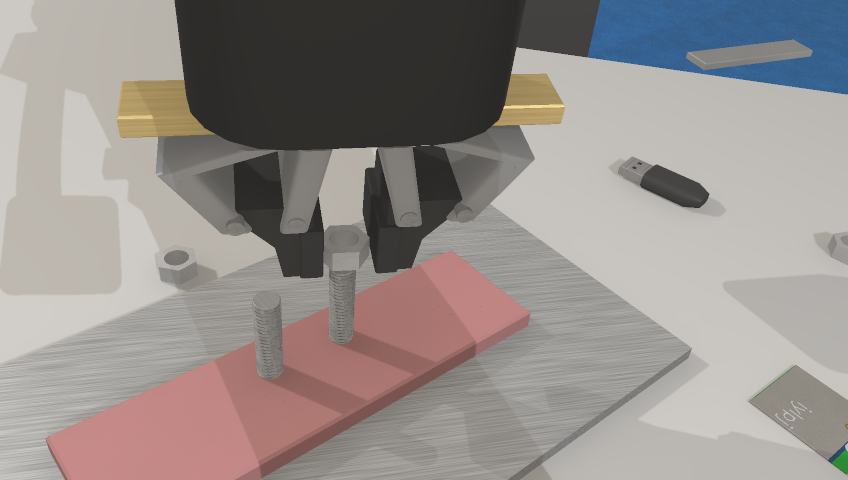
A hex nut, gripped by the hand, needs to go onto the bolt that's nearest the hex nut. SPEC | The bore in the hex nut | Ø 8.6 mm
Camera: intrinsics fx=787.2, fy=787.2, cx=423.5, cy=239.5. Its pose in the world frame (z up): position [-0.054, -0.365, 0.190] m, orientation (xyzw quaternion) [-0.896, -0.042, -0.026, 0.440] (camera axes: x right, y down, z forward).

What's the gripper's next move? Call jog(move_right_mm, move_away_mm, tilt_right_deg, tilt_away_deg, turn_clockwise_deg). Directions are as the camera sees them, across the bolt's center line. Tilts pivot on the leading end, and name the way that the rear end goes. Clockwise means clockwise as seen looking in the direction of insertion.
jog(-0.2, 0.0, 0, 0, 0)
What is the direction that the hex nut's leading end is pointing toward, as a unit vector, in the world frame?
[0.01, 0.00, -1.00]
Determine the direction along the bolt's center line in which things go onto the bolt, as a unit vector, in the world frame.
[0.00, 0.00, -1.00]
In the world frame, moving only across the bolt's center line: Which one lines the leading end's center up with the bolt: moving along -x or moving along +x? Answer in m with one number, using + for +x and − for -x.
-0.0002
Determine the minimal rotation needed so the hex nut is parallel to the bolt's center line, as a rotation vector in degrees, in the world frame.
[0, 0, 0]
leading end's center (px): (343, 257)
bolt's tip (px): (342, 266)
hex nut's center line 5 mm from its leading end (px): (343, 243)
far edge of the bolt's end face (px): (342, 257)
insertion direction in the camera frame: [-0.08, 0.79, 0.61]
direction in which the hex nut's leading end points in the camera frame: [-0.08, 0.79, 0.61]
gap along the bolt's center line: 0.0034 m
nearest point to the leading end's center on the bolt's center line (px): (342, 257)
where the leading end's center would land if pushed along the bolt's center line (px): (343, 266)
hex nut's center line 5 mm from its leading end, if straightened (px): (344, 243)
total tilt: 0.4°
